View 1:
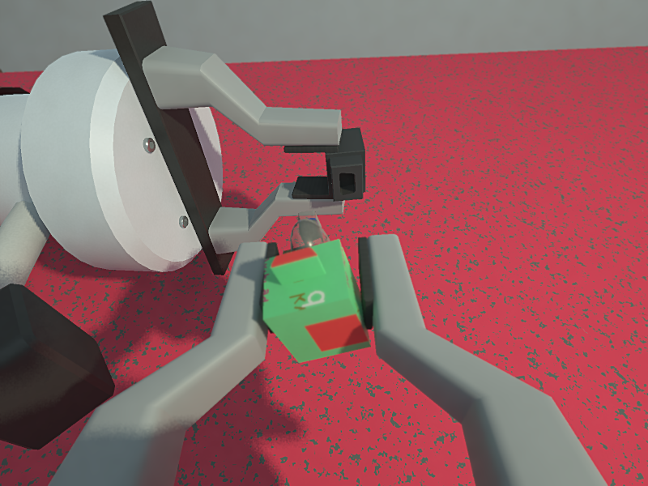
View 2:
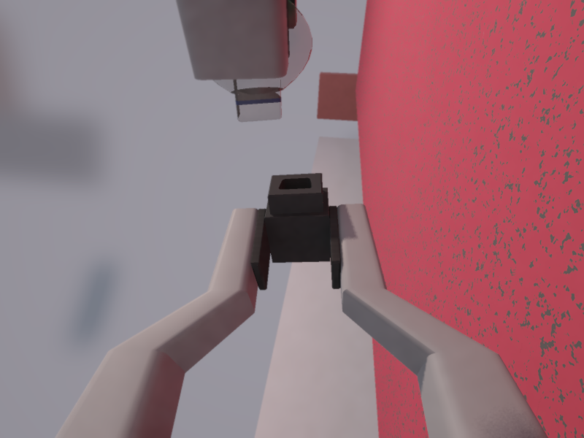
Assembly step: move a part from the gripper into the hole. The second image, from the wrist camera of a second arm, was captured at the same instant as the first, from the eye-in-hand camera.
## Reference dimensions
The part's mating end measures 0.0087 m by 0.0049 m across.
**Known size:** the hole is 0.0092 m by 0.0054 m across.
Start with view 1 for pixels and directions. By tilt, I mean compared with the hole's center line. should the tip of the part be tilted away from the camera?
yes
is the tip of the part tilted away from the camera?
no
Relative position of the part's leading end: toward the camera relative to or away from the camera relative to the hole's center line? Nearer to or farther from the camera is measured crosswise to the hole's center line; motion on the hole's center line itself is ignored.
Toward
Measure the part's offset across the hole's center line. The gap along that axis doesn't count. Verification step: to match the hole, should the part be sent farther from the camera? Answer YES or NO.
YES
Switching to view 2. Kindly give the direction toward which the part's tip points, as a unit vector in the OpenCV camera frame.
[0.03, 0.82, 0.57]
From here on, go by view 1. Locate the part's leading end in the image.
(310, 220)
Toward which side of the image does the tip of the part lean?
Left
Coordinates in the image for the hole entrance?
(347, 183)
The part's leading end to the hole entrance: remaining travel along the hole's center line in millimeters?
24.1 mm
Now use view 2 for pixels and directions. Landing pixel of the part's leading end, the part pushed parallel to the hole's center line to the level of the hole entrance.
(274, 211)
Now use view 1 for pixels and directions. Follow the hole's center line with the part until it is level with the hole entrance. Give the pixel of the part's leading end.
(310, 175)
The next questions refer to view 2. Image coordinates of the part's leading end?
(259, 117)
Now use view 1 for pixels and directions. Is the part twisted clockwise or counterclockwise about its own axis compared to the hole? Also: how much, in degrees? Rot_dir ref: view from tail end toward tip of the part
12.3° counterclockwise
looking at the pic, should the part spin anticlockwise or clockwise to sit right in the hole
clockwise
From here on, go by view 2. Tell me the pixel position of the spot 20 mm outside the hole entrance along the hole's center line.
(288, 112)
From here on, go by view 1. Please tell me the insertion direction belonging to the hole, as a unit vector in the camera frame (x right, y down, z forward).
[-0.02, -0.68, 0.74]
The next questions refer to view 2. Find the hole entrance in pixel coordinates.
(295, 183)
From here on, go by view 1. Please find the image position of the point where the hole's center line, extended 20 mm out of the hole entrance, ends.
(352, 220)
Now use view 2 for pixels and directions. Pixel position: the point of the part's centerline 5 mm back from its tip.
(257, 91)
